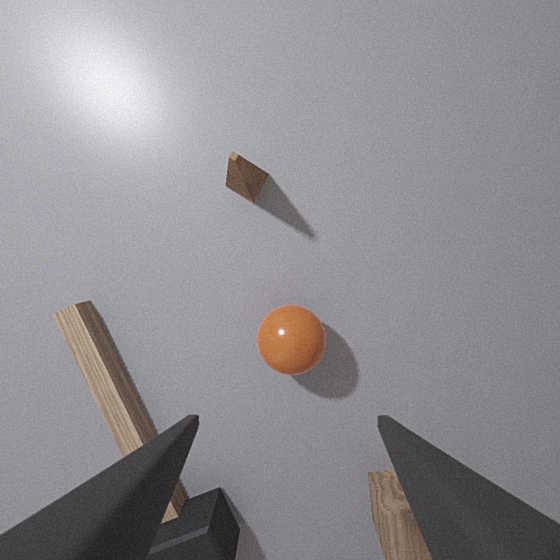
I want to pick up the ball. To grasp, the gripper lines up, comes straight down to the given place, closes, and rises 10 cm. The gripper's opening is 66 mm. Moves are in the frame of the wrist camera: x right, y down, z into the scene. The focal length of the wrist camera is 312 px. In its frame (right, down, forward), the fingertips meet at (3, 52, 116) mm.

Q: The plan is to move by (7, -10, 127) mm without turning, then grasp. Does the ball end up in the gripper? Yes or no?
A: No

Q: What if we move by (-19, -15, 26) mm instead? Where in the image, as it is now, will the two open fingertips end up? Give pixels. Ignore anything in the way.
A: (172, 362) and (316, 362)

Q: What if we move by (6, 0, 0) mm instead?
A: (215, 420) and (393, 421)

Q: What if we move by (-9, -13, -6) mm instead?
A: (169, 392) and (357, 393)

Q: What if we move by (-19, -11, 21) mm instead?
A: (169, 373) and (319, 373)
